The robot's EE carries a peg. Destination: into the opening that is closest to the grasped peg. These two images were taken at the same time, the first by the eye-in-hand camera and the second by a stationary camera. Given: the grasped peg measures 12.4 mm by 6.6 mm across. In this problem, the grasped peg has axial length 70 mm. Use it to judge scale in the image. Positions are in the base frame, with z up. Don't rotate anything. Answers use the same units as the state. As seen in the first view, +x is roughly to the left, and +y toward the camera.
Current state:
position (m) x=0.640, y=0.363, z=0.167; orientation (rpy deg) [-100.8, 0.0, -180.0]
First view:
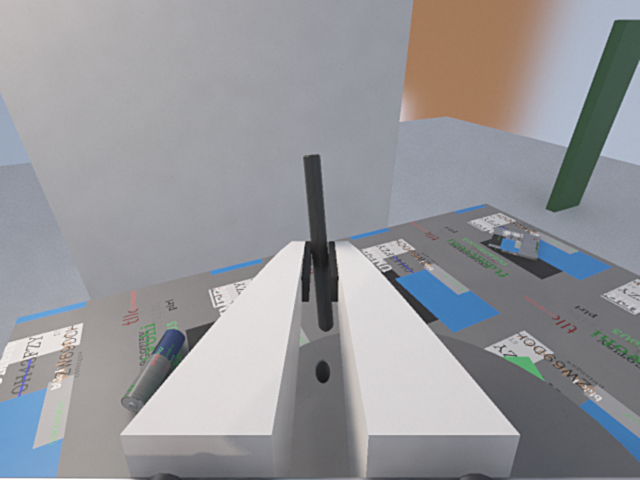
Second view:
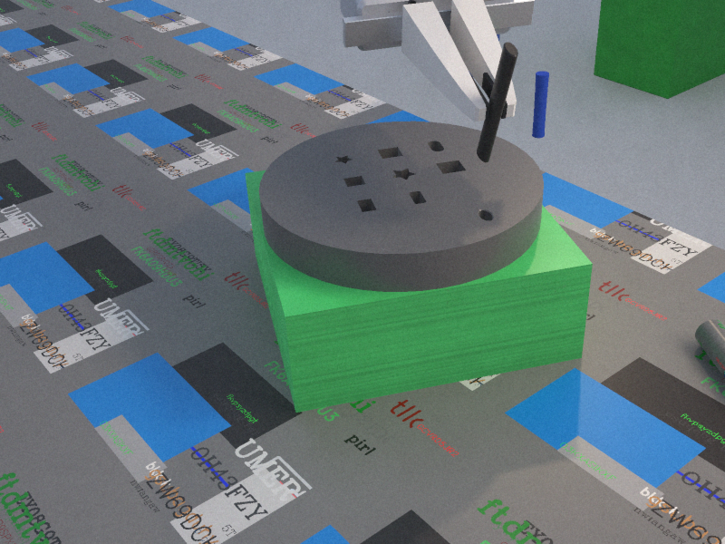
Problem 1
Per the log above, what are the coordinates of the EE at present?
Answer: x=0.640, y=0.363, z=0.167
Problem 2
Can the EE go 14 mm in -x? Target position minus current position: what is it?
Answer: x=-0.014, y=0.000, z=0.000
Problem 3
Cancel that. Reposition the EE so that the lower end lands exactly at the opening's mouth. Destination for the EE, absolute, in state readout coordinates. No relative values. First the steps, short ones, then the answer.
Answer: Now at x=0.640, y=0.363, z=0.167
Move by x=0.001, y=-0.005, z=-0.035
x: 0.640 + 0.001 = 0.641
y: 0.363 - 0.005 = 0.358
z: 0.167 - 0.035 = 0.132
Answer: x=0.641, y=0.358, z=0.132
